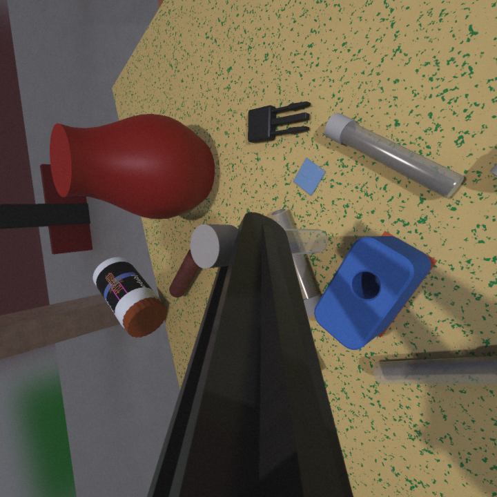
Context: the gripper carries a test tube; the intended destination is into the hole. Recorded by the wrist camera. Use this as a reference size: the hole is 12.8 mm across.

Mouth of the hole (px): (364, 285)
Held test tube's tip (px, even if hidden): (317, 240)
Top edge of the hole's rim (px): (361, 271)
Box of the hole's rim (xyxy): [351, 271, 379, 299]
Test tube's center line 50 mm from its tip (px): (249, 244)
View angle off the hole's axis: 22 degrees
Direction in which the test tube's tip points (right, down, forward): [0.66, -0.04, 0.75]
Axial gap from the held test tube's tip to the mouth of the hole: 5.2 mm
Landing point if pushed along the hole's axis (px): (322, 240)
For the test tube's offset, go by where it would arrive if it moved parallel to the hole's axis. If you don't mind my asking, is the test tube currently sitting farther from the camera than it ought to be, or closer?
farther
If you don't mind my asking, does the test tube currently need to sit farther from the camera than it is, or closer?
closer
